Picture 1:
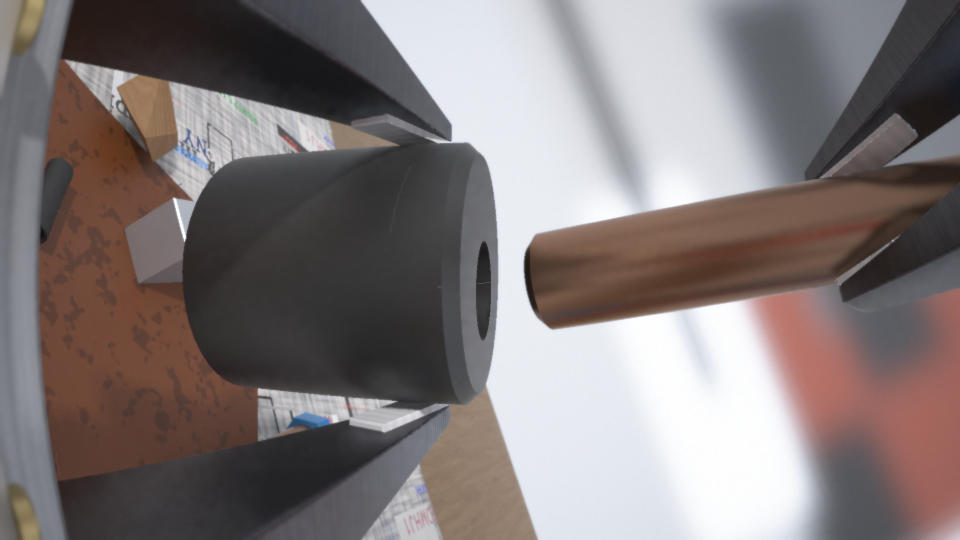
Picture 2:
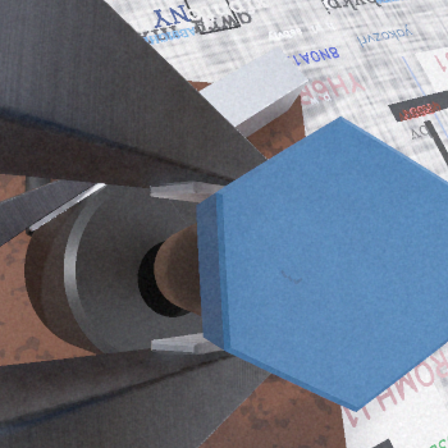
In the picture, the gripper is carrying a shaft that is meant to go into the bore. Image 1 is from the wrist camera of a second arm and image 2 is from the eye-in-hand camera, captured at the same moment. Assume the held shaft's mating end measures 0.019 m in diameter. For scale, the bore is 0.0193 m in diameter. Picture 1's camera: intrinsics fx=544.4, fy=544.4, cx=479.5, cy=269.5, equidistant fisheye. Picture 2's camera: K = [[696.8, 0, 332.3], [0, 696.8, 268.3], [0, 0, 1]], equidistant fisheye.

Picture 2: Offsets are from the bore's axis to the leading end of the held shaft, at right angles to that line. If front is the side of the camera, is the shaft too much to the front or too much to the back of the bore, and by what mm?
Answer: Too much to the back, 0.6 mm.
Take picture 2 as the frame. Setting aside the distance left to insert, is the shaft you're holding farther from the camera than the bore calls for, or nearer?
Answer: Farther
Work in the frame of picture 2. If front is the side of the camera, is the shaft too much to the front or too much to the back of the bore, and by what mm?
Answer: Too much to the back, 0.6 mm.
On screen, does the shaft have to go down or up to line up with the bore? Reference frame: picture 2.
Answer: Down
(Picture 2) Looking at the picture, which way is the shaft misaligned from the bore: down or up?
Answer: Up
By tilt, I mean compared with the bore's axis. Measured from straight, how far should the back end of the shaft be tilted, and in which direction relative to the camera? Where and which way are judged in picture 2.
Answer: 18°, away from the camera
